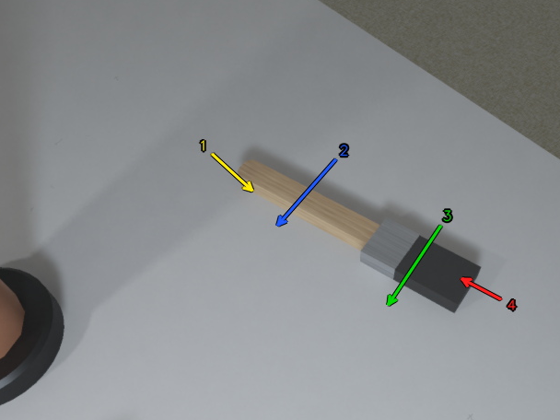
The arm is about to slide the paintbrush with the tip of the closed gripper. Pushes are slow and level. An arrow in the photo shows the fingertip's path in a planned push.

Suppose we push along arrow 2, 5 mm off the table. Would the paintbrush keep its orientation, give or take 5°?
No
